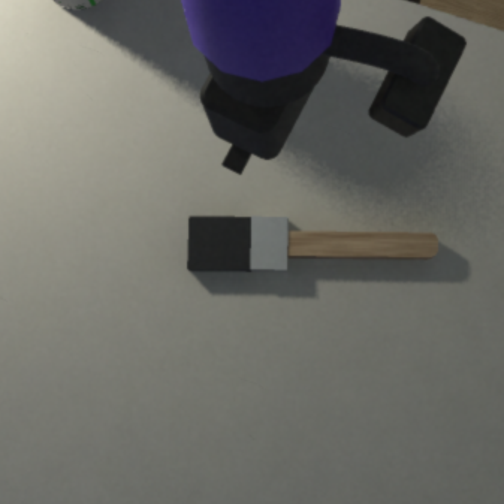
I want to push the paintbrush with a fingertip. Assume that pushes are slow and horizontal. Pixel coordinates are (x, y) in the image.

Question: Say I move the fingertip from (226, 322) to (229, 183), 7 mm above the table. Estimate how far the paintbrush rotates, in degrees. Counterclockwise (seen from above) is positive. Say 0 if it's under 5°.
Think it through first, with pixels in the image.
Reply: In the image, it goes mostly up.
The center of mass is at (292, 244).
The push's line passes left of the center of mass.
Pushing up, left of the center of mass, turns it clockwise.
Answer: -41
